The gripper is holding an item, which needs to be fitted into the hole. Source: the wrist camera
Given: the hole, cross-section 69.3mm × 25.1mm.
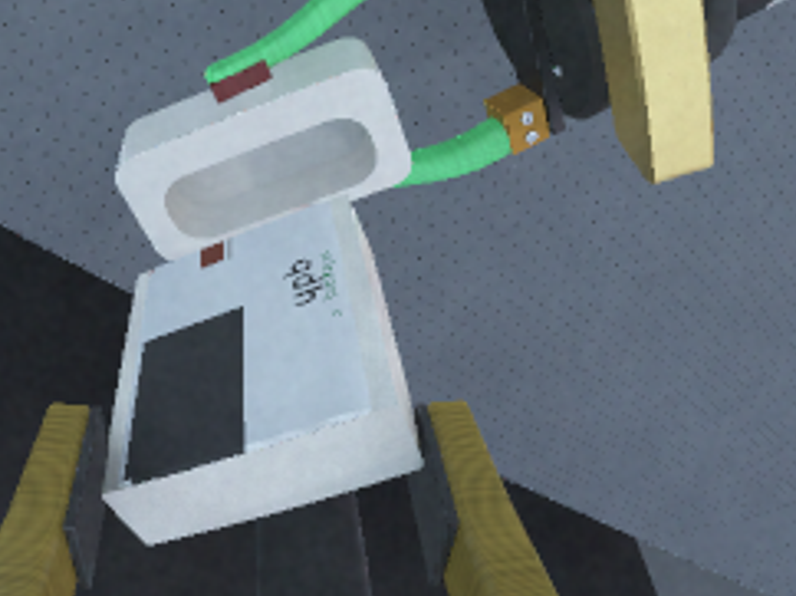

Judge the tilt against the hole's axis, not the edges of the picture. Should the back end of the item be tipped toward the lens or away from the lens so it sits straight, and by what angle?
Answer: Away from the lens, 3°
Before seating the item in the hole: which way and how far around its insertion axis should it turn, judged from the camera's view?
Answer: clockwise 2°
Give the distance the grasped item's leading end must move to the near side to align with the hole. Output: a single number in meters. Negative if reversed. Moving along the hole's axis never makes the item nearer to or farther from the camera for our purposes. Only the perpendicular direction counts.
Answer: 0.011
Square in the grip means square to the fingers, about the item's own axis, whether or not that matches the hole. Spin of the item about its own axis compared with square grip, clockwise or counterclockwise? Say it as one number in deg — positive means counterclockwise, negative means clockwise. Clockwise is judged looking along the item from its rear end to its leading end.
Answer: 24
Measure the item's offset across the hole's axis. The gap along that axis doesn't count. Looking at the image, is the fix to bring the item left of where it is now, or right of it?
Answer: The fix is to bring it right.
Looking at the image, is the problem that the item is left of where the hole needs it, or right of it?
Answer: It's left of it.
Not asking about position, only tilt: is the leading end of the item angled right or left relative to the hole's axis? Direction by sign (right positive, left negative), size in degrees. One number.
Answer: 1
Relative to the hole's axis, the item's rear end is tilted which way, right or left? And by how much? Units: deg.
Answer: 1° left
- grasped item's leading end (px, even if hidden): (252,263)
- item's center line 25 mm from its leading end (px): (253,317)
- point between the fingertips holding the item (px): (259,439)
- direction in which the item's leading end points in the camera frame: [0.00, -0.55, 0.84]
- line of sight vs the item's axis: 34°
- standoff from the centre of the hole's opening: 0.028 m
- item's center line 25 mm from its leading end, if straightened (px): (255,320)
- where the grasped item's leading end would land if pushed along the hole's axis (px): (249,212)
